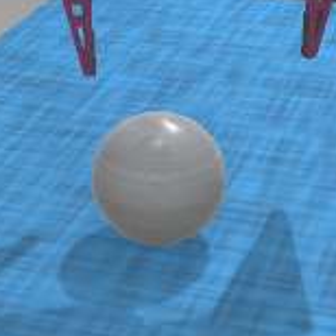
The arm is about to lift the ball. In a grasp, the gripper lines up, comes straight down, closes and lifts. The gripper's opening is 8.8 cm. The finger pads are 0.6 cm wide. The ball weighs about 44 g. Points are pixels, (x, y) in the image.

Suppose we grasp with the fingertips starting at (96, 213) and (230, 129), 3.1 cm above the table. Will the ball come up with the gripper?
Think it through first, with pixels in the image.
Way in: clear.
The fingers overlap it by 2.1 cm from their tips.
Width at the pads: 4.9 cm
Once gripped, the pads press on it about 10° from head-on.
Weight: about 44 g
Center of mass: (158, 178), 0.5 cm horizontally from the middle of where it's gripped
The pads can hold that.
Answer: Yes
